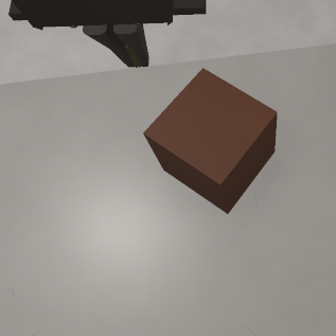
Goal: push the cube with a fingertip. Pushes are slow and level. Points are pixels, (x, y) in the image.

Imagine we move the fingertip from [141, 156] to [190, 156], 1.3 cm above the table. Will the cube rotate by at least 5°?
Yes
